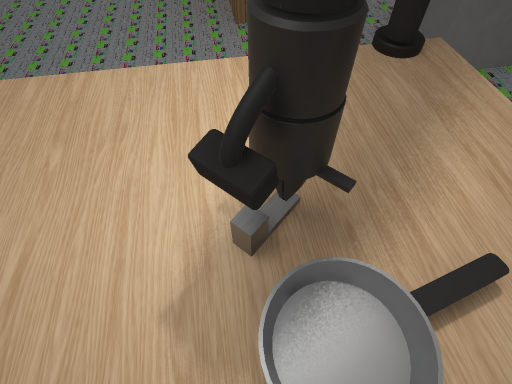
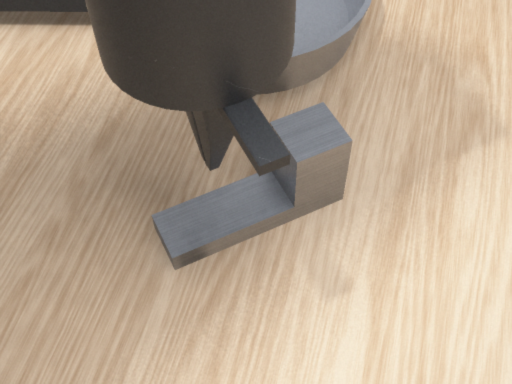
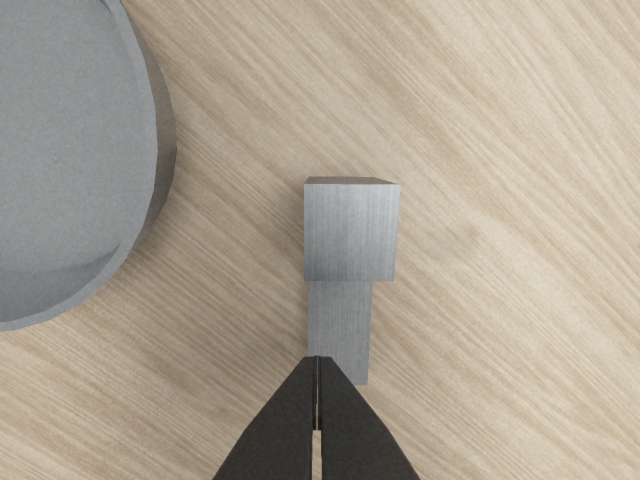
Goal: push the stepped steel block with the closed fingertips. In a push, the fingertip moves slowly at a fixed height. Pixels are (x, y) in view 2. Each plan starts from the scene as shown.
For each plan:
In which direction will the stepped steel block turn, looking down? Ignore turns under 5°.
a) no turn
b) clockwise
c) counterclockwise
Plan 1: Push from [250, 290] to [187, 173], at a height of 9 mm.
b
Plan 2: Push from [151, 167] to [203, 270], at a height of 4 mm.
c
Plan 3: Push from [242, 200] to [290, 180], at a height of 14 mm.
a
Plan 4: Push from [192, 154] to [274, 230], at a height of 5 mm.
c
